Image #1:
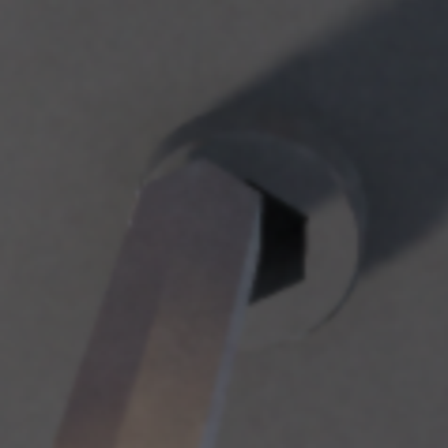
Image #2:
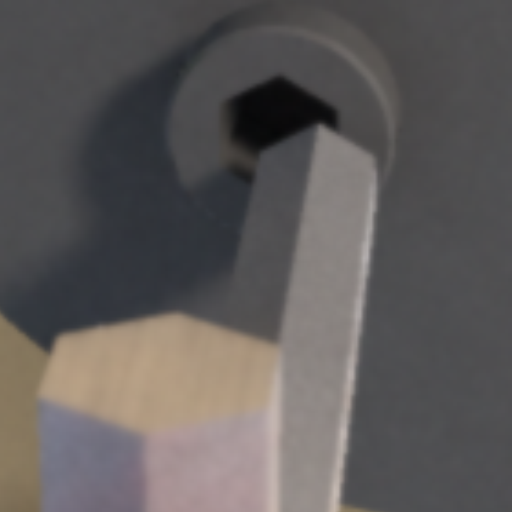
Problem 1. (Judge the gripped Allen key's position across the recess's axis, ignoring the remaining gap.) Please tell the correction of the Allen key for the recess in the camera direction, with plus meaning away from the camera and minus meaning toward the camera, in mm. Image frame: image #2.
-1.5 mm
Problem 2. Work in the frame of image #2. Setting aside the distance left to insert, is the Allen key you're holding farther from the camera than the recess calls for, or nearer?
Farther
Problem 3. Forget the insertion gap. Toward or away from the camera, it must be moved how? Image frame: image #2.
Toward the camera
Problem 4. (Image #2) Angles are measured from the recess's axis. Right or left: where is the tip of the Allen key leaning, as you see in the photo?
left
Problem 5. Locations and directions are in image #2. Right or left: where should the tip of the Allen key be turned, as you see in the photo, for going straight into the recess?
right
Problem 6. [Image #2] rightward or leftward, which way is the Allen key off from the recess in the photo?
rightward
